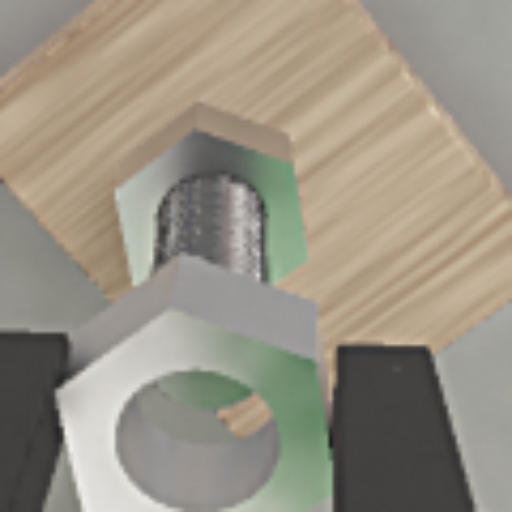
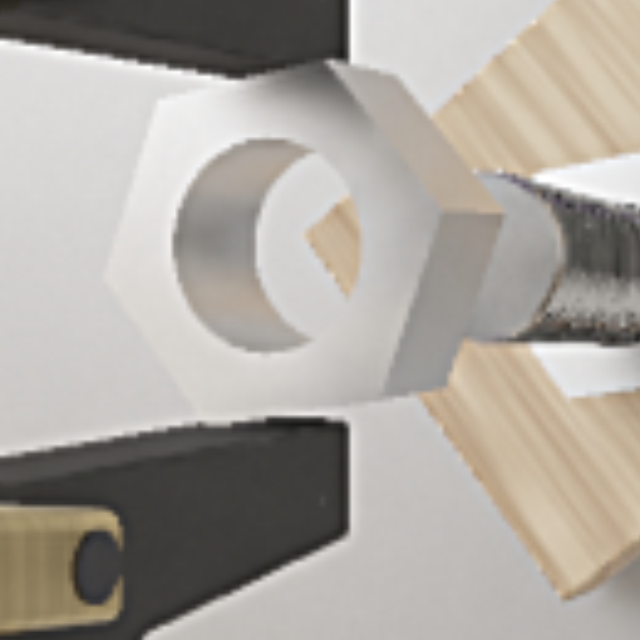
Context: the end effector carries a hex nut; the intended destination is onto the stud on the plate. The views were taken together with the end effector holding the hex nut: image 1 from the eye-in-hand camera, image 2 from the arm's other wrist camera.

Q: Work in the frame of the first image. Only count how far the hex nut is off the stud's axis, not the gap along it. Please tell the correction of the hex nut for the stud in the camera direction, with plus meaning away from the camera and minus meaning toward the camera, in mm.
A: +5.8 mm
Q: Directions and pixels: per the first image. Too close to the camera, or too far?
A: Too close.
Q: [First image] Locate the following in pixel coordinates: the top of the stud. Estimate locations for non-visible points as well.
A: (208, 355)
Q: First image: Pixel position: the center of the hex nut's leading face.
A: (206, 378)
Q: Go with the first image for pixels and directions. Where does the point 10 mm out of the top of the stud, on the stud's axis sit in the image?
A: (206, 395)
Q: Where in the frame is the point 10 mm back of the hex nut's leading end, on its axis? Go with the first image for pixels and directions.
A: (199, 425)
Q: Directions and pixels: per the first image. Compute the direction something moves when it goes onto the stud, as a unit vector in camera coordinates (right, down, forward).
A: [-0.02, -0.39, 0.92]
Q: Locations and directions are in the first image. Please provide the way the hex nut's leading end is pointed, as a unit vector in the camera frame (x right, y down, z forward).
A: [0.03, -0.39, 0.92]
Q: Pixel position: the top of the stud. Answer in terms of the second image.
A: (481, 256)
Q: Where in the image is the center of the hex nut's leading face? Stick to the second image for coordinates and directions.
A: (341, 245)
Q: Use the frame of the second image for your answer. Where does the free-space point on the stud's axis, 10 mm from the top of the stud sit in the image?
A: (438, 250)
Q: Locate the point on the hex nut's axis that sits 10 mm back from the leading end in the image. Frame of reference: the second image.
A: (286, 245)
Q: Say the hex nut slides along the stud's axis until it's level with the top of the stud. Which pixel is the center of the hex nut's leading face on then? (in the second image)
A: (422, 256)
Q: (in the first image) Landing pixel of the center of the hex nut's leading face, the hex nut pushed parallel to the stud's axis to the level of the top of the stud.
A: (208, 311)
